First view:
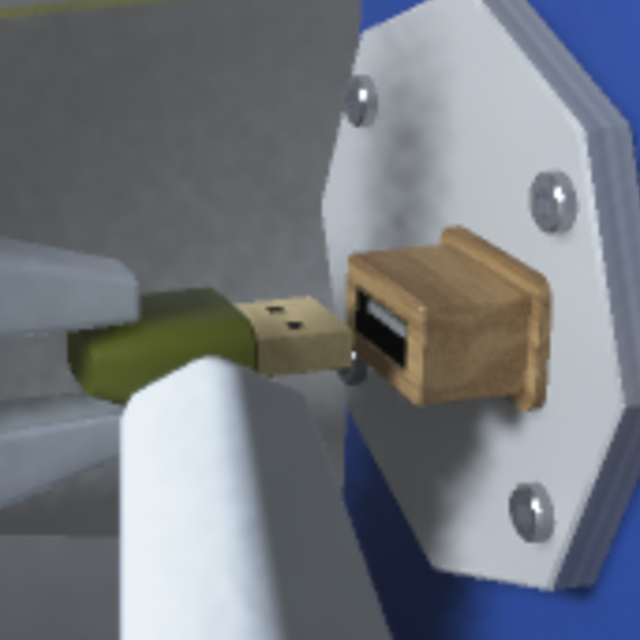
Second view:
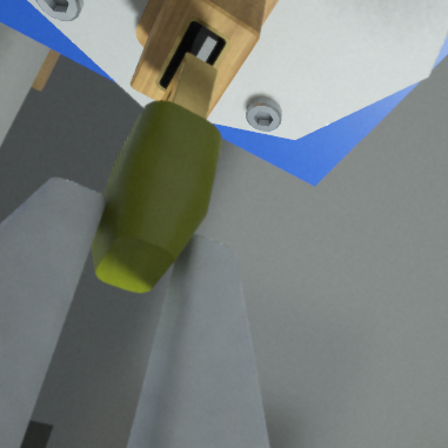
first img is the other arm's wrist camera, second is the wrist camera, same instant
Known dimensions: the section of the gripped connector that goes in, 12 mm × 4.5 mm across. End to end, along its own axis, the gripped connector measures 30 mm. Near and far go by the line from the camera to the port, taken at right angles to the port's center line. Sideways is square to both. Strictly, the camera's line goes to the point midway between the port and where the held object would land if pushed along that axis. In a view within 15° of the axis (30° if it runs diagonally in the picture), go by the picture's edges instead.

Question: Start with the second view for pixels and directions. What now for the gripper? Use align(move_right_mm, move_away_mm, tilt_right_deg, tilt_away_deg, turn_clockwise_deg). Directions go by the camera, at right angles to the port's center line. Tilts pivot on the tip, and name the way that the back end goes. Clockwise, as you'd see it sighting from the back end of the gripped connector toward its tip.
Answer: align(-0.3, -0.1, 0, 0, 0)

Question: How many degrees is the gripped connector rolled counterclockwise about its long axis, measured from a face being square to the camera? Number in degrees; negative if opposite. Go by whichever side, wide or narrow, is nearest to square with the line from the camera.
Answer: -10
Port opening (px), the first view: x=380, y=327
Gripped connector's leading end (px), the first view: x=332, y=331
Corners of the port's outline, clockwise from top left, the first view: x=357, y=288, x=406, y=325, x=404, y=369, x=356, y=330
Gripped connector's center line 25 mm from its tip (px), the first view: x=121, y=354
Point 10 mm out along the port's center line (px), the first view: x=298, y=336
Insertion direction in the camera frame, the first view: [0.98, -0.09, 0.20]
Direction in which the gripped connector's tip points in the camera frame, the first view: [0.98, -0.09, 0.20]
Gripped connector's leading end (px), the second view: x=185, y=91
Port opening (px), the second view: x=191, y=63
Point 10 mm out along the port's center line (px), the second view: x=178, y=108
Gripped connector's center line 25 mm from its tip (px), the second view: x=144, y=232
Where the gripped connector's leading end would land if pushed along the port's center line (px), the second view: x=193, y=65
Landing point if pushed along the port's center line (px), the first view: x=381, y=325
